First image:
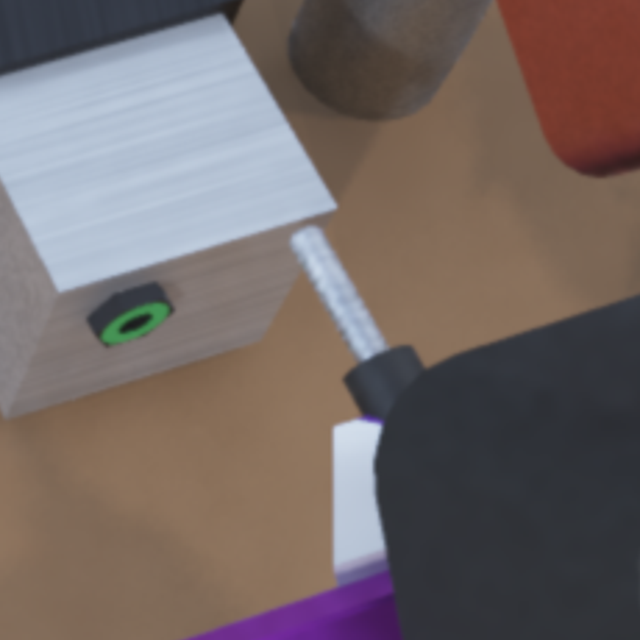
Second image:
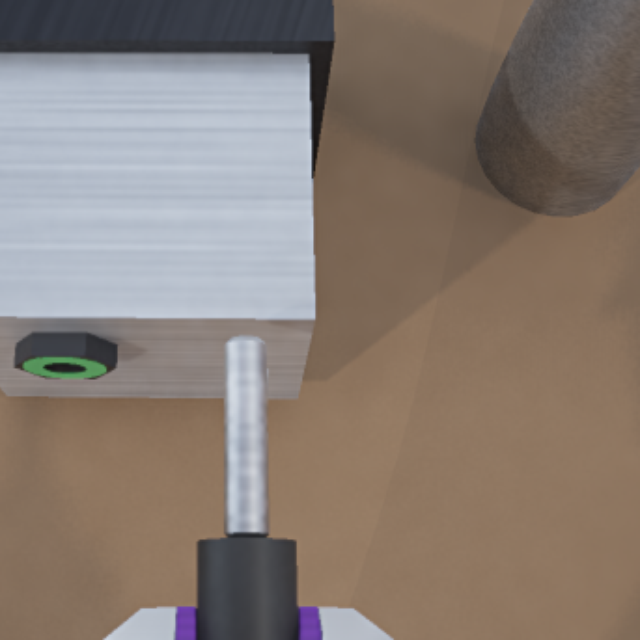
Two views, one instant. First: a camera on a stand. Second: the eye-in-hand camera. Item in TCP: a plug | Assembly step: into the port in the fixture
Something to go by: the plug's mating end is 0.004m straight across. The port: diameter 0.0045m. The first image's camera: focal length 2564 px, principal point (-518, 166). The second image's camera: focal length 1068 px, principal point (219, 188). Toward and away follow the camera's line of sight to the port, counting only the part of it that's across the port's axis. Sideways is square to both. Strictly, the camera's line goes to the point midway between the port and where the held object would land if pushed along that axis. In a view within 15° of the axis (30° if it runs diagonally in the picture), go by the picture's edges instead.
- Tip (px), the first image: (303, 232)
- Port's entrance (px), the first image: (135, 323)
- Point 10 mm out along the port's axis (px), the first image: (172, 394)
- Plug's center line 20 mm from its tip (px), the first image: (386, 379)
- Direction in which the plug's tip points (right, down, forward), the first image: [-0.33, -0.82, 0.46]
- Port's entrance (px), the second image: (65, 367)
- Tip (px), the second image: (245, 339)
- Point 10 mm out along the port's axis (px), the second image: (57, 465)
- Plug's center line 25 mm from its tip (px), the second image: (247, 627)
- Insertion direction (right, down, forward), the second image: [0.01, -0.91, 0.41]
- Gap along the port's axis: 0.2 mm
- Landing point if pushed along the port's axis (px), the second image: (245, 337)
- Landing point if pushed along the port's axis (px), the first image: (302, 231)
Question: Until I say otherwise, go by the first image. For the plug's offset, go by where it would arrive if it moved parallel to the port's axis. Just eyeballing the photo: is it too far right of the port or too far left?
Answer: It's too far right.
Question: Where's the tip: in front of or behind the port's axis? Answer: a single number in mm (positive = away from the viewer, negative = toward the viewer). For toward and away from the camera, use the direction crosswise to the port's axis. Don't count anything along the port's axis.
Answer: -2.2
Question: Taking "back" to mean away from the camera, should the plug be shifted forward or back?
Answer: back
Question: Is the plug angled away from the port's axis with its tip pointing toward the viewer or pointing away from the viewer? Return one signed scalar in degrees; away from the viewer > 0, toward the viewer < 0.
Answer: -2
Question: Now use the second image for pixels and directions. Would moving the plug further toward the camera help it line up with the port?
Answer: No
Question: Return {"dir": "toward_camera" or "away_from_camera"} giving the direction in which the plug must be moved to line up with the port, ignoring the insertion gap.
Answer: {"dir": "away_from_camera"}
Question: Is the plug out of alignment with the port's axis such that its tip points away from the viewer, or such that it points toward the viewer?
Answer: Toward
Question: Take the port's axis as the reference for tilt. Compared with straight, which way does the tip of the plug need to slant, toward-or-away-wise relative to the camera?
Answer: Away from the camera
